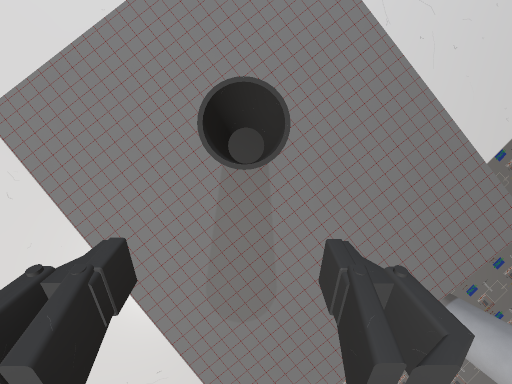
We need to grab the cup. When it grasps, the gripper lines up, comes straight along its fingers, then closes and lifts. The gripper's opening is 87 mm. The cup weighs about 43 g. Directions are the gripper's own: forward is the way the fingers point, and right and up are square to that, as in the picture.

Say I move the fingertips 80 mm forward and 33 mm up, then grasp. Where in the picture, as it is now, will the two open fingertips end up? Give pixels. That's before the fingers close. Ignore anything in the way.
(175, 145) and (297, 147)

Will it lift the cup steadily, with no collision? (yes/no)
yes

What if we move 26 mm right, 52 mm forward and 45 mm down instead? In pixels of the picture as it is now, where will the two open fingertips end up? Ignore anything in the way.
(213, 258) and (328, 258)

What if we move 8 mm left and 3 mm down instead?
(116, 264) and (303, 265)

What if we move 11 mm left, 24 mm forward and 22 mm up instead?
(123, 194) and (293, 196)

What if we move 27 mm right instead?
(192, 260) and (379, 261)

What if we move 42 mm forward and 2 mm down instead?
(164, 214) and (302, 215)

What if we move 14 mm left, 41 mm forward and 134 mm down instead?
(171, 347) and (271, 346)

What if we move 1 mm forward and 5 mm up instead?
(131, 249) and (322, 250)
